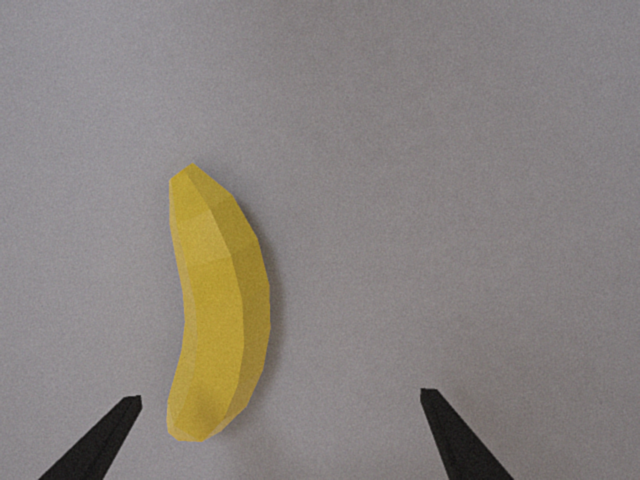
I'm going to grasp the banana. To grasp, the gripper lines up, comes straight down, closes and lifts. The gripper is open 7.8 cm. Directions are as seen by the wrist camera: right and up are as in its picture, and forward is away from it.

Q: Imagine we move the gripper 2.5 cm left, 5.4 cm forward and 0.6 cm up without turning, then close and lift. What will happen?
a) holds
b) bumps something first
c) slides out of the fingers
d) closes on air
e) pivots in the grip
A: a

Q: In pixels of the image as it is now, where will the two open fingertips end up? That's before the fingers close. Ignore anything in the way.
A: (131, 337) and (329, 333)
